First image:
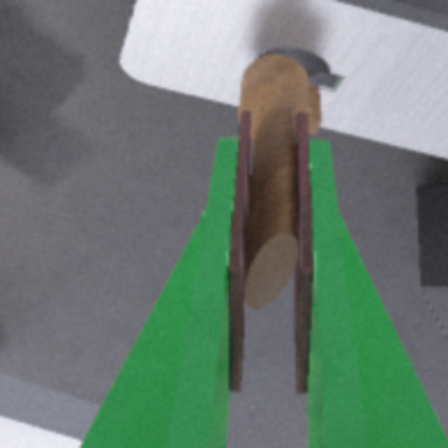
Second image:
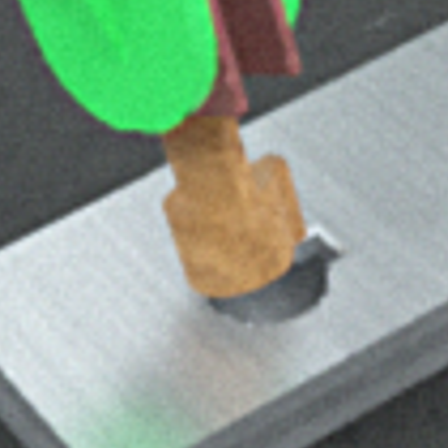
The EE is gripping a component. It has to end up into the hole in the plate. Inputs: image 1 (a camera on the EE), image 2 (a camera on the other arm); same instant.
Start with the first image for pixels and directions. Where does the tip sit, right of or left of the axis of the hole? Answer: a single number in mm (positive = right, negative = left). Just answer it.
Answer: -3

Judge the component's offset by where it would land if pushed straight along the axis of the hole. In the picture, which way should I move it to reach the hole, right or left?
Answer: right

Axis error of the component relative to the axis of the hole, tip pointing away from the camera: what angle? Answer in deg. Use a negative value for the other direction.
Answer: 21

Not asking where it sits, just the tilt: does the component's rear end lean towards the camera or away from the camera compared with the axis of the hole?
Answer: towards

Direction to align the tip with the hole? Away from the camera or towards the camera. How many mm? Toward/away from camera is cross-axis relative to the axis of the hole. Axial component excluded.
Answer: 1 mm away

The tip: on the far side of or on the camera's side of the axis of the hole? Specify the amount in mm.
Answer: 1 mm to the camera's side
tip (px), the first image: [274, 81]
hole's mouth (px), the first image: [291, 72]
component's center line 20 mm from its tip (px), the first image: [273, 150]
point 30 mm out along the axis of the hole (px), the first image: [279, 218]
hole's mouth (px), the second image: [265, 276]
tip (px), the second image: [241, 268]
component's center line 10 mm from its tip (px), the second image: [217, 193]
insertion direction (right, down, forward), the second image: [0.09, 0.62, 0.78]
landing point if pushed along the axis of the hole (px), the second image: [242, 287]
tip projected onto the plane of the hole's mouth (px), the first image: [276, 68]

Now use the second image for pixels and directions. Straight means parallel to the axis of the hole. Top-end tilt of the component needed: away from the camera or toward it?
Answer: The top end needs tilting 16° toward the camera.

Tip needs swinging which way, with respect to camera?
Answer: Away from the camera.

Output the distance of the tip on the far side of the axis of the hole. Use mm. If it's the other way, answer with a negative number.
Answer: -2

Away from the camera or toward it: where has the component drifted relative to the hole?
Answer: Toward it
